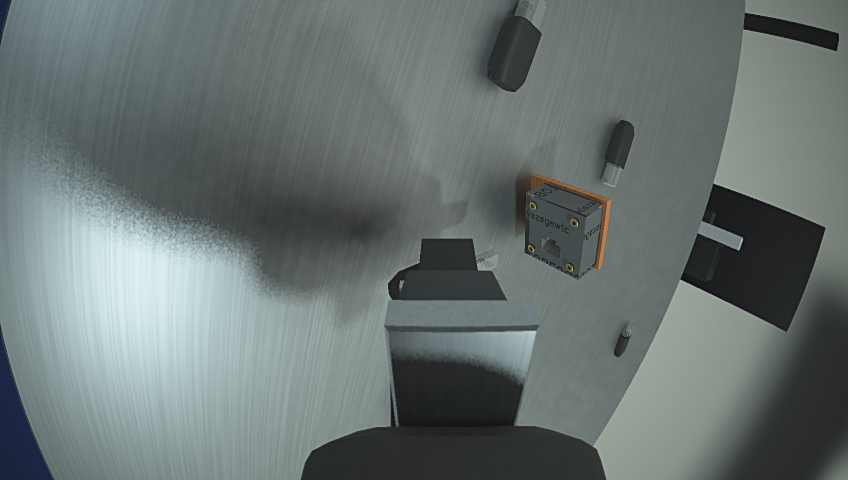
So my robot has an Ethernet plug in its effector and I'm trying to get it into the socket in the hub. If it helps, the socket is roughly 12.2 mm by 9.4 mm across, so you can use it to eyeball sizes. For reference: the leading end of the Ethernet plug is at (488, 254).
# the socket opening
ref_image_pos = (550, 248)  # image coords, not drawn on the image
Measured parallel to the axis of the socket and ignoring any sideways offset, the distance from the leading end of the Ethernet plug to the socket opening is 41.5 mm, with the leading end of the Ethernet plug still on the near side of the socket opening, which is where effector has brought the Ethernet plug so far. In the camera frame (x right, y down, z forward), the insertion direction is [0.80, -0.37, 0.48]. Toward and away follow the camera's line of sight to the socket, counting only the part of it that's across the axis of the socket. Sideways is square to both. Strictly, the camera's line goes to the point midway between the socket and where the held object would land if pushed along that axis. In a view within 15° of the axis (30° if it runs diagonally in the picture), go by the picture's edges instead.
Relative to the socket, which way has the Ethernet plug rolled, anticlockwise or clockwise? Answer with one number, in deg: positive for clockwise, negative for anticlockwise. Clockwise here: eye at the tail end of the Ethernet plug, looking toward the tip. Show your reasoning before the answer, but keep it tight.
Across its tip, its midline runs from (488, 262) to (489, 245)
Matched to the socket, that would run from (488, 263) to (489, 245)
So it's rolled about 2° clockwise
=> 2
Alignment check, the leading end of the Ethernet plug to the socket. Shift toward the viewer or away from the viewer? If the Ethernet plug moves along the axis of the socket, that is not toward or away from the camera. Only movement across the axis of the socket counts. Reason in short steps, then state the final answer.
Tip at (488, 254), socket at (550, 248)
Gap along the axis ≈ 41.5 mm
Pushed straight in, it lands at (547, 220)
Its miss has a component of 11.6 px toward the viewer
Scale that way ≈ 1.37 px/mm
Offset = 11.6 / 1.37 = 8.5 mm
=> Away
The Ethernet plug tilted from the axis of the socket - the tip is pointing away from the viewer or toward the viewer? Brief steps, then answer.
Tip at (488, 254)
30 mm back along its center line: (434, 279)
If it were straight, that would be at (434, 284)
The difference has a component of 2.6 px toward the viewer
At about 1.13 px/mm, that's 2.6 / 1.13 = 2.3 mm
Its tail end leans asin(2.3 / 30) = 4° that way, so its tip points away from the viewer
=> Away
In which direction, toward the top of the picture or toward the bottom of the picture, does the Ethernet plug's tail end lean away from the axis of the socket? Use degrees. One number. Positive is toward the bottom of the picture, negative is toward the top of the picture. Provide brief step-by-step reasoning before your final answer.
Tip at (488, 254)
30 mm back along its center line: (434, 279)
If it were straight, that would be at (434, 284)
The difference has a component of 3.8 px toward the top of the picture
At about 2.53 px/mm, that's 3.8 / 2.53 = 1.5 mm
Its tail end leans asin(1.5 / 30) = 3° that way, so its tip points toward the bottom of the picture
=> -3
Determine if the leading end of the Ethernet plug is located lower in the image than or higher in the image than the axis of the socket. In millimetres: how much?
Higher, 12.9 mm
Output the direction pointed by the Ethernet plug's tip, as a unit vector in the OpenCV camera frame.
[0.79, -0.30, 0.53]
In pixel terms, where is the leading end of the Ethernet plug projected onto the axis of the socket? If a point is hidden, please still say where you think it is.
(494, 284)
